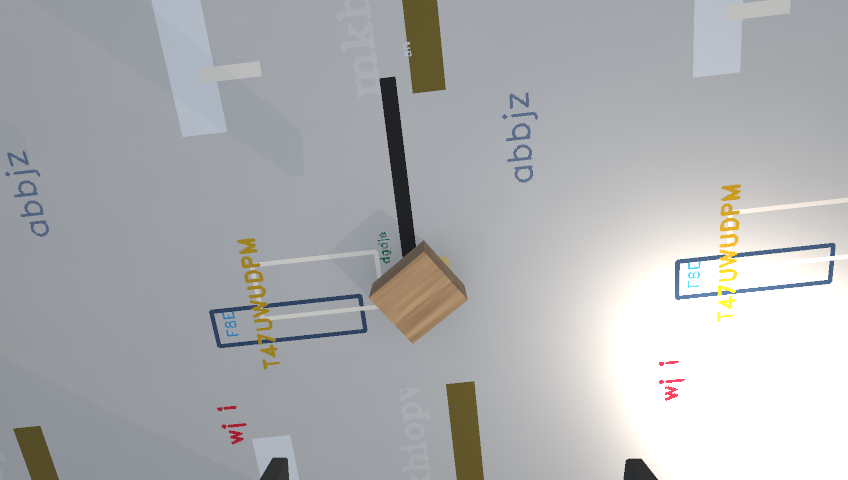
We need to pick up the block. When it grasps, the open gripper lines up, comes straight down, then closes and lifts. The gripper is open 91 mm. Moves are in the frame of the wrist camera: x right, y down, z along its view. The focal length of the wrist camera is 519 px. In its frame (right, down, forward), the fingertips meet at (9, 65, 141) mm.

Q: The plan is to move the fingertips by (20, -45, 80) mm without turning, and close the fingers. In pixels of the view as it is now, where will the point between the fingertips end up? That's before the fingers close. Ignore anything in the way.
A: (490, 287)

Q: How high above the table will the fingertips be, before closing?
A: 4 mm

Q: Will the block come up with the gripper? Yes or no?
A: No
